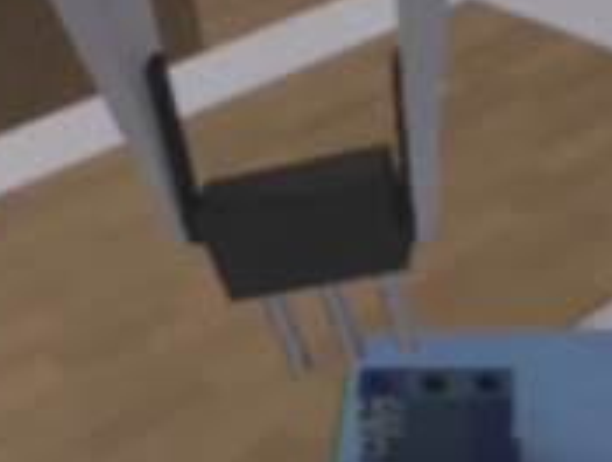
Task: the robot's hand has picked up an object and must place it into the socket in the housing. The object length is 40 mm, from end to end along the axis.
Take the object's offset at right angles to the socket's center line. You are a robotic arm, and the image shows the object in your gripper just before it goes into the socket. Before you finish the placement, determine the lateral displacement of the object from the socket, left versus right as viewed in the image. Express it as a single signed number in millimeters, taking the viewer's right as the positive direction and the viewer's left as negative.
-17.2 mm

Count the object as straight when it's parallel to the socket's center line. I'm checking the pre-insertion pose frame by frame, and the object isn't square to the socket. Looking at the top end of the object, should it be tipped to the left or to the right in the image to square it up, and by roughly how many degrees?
To the right, about 10°

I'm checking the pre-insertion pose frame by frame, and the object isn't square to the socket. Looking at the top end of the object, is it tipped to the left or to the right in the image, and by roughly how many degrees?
To the left, about 10°
